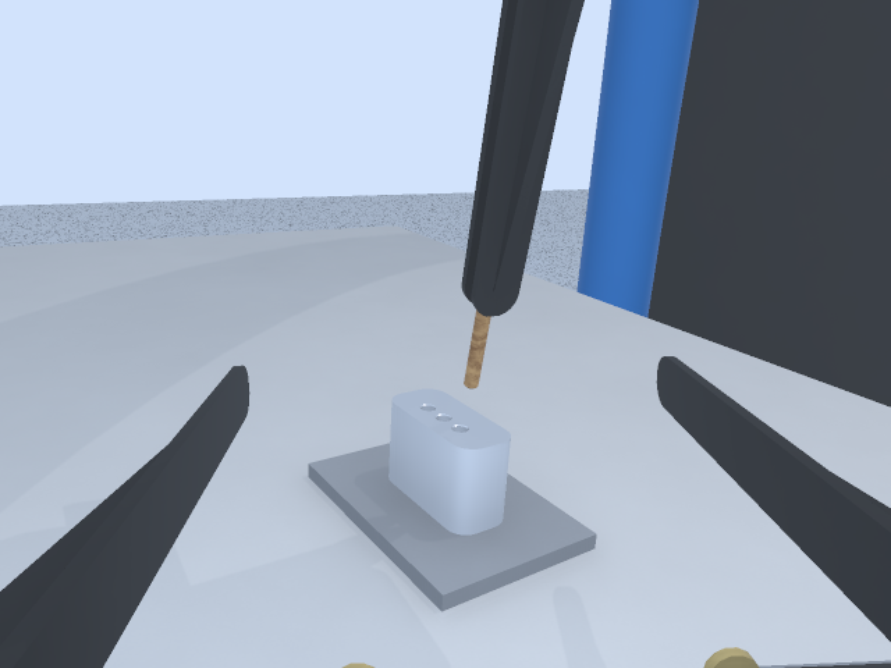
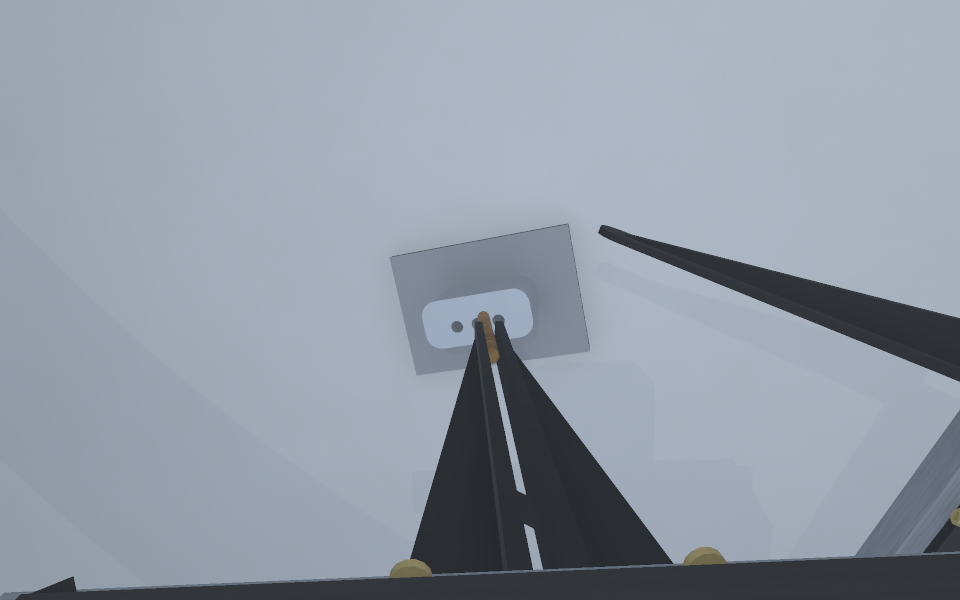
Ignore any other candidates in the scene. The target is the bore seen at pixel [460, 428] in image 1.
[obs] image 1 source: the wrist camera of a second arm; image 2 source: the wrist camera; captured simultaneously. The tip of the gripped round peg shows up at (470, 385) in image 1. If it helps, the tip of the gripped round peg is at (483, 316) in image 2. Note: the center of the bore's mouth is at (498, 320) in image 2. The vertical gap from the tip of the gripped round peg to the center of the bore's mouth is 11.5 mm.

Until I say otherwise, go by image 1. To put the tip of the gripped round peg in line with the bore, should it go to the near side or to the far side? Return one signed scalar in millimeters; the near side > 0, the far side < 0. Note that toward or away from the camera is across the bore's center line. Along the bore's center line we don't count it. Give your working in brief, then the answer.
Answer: Image 1: tip at (470, 385), bore at (460, 428)
Image 2: tip at (483, 316), bore at (498, 320)
Let g be the gap along the axis, d the offset away from image 1's camera, and s the offset to the right in image 1
s ≈ 2.2 mm
In image 1 it looks 12.7 mm out along the axis: 0.9 g + 0.43 d = 12.7
In image 2 it looks -5.6 mm across the axis (right is positive): -1.0 d - 0.05 s = -5.6
Solving: g = 11.5 mm, d = 5.5 mm
So: 5.5
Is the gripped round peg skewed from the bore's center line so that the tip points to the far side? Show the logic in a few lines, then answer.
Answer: Tip at (470, 385)
20 mm back along its center line: (481, 328)
If it were straight, that would be at (475, 321)
The difference has a component of 4.6 px to the near side
At about 1.05 px/mm, that's 4.6 / 1.05 = 4.4 mm
Its back end leans asin(4.4 / 20) = 13° that way, so its tip points to the far side
So: yes
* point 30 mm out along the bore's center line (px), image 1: (467, 331)
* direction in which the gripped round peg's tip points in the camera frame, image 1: [-0.13, 0.85, 0.51]
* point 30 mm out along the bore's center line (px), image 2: (485, 342)
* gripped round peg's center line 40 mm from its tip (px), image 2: (491, 351)
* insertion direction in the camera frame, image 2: [0.18, -0.21, 0.96]
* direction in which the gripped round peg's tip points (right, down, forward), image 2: [-0.05, -0.24, 0.97]
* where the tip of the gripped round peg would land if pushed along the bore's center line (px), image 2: (488, 309)
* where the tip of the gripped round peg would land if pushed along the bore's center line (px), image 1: (468, 421)
